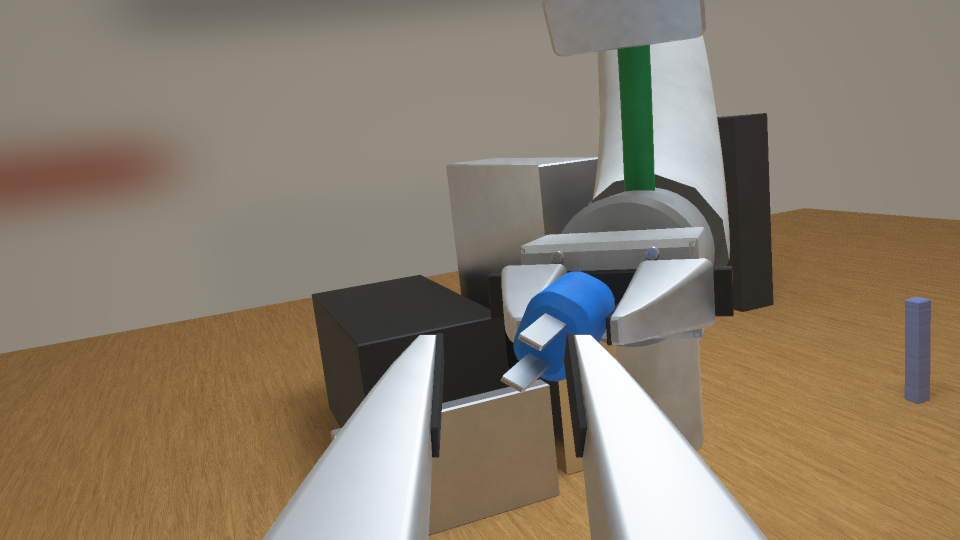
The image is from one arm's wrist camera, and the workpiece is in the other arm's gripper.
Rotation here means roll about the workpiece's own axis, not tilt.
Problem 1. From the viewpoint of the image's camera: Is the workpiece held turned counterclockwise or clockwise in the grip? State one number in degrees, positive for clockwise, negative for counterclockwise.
+28

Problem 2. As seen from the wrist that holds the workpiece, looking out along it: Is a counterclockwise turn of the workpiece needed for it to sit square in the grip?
No

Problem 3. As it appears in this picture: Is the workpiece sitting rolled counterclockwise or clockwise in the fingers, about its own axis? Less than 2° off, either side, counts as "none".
Clockwise
